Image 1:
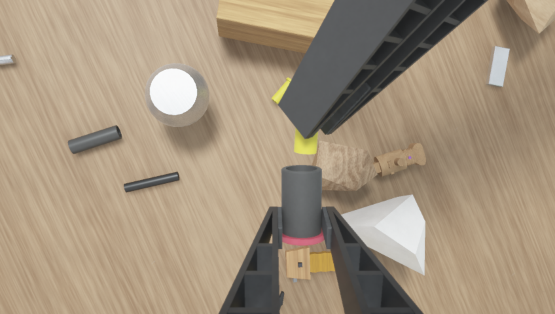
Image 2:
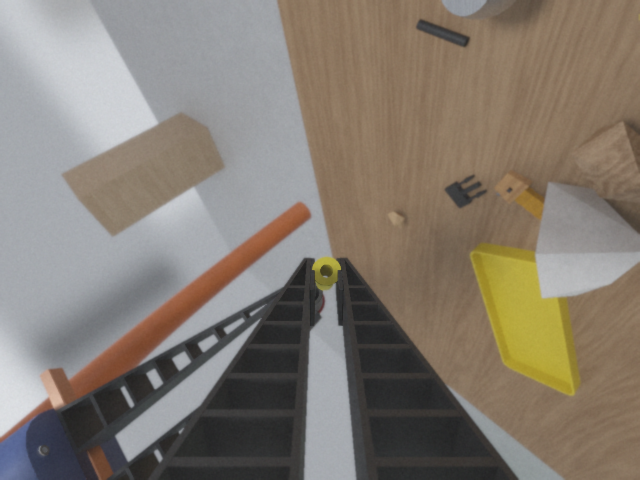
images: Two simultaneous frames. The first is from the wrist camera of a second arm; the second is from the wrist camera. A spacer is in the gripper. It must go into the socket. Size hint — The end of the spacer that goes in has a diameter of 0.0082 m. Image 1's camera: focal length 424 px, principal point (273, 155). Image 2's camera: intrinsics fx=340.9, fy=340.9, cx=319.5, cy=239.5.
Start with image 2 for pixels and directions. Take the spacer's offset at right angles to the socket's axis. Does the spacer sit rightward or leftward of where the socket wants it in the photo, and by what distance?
Rightward, 7.8 mm
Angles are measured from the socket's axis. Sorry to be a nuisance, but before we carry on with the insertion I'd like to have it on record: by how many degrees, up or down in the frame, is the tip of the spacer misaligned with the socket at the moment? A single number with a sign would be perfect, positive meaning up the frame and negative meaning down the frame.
+4°
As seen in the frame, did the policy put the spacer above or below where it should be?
Above
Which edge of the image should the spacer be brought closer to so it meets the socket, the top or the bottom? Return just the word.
bottom
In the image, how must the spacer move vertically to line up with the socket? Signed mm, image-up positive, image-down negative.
-3.7 mm
